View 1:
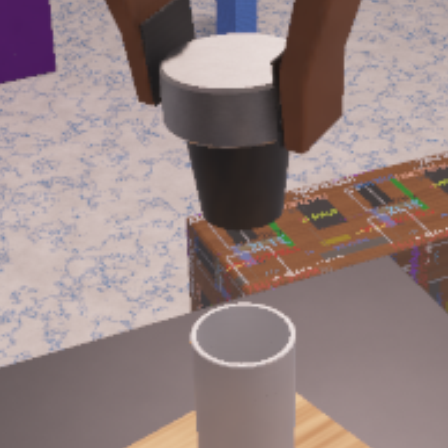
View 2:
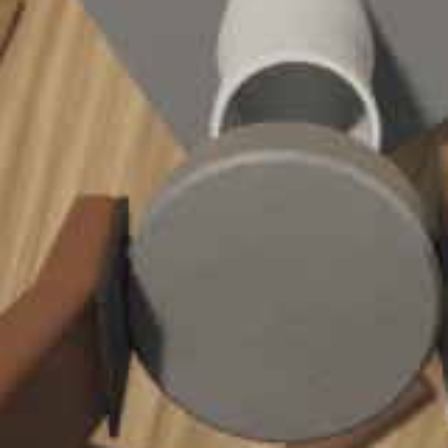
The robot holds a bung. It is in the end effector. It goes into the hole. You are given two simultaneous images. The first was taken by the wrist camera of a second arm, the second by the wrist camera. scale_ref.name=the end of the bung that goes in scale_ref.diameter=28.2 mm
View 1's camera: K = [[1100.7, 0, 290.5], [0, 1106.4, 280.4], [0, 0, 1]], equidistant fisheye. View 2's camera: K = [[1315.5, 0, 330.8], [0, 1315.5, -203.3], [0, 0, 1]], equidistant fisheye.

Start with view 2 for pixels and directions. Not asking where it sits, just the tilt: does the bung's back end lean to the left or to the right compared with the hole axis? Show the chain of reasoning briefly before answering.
Tip at x=295, y=198
30 mm back along its center line: x=286, y=265
If it were straight, that would be at x=295, y=266
The difference has a component of 9.1 px to the left
At about 7.64 px/mm, that's 9.1 / 7.64 = 1.2 mm
Its back end leans asin(1.2 / 30) = 2° that way, so its tip points to the right
So: Left
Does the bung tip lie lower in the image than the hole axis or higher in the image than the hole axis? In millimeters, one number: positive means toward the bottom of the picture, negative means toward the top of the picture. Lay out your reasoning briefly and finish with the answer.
Tip at x=295, y=198, hole at x=295, y=135
Gap along the axis ≈ 42.5 mm
Pushed straight in, it lands at x=295, y=129
Its miss has a component of 6.1 px toward the top of the picture
Scale that way ≈ 5.19 px/mm
Offset = 6.1 / 5.19 = 1.2 mm
So: -1.2
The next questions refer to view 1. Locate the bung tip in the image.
x=242, y=209
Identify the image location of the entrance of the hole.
x=243, y=333
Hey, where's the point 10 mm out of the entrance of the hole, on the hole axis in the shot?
x=242, y=306
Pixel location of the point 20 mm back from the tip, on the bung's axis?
x=239, y=144
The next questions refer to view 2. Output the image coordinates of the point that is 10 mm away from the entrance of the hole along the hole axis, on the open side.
x=295, y=149
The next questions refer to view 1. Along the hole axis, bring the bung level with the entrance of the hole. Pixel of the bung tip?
x=245, y=331
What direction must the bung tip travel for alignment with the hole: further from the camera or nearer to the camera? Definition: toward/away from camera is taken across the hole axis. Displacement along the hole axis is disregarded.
Nearer
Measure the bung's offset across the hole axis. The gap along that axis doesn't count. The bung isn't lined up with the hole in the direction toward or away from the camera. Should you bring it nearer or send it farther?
Nearer
